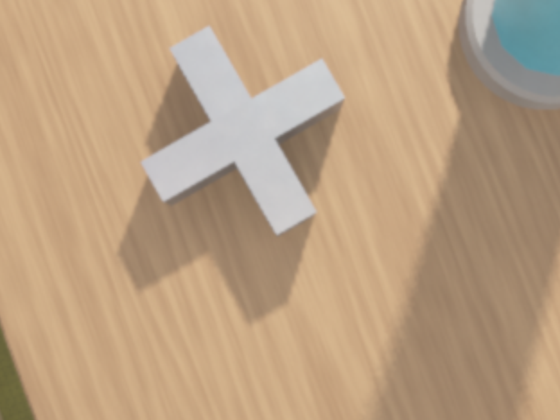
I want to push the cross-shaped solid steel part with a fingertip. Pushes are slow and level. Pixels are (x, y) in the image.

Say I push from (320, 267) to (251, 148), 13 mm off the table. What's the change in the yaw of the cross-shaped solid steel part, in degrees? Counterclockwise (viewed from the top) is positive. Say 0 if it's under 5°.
0
